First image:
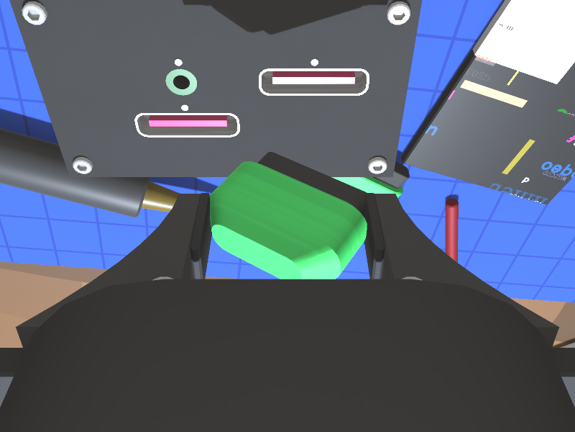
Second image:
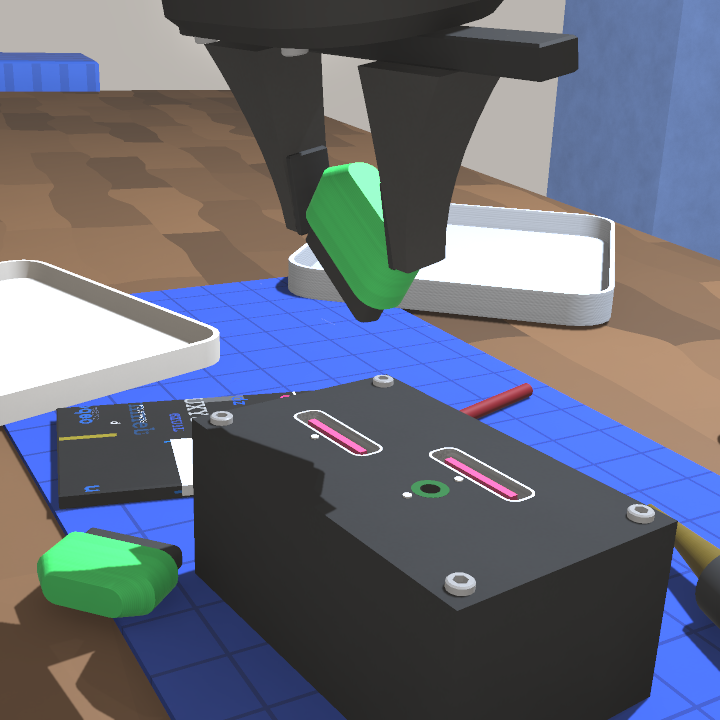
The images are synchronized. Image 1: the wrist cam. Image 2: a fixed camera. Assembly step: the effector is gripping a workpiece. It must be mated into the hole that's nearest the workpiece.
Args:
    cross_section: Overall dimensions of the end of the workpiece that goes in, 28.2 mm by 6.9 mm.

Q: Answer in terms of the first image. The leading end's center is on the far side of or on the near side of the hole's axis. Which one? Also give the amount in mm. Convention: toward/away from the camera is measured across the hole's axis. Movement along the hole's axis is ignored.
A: 0 mm
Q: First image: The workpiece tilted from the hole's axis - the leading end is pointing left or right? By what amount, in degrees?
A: Right, 32.5 deg
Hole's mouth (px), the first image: (313, 82)
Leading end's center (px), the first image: (317, 181)
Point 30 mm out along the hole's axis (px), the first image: (317, 155)
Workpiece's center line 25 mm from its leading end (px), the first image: (256, 253)
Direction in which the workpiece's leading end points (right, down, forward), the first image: [0.54, -0.62, 0.57]
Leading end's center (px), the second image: (341, 278)
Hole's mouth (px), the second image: (336, 431)
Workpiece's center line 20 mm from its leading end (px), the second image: (372, 215)
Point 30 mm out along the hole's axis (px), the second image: (340, 316)
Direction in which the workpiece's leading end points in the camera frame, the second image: [-0.36, 0.64, 0.68]
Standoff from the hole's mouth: 39 mm
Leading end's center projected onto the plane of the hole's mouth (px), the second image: (336, 432)
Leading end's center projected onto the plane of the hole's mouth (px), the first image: (313, 81)
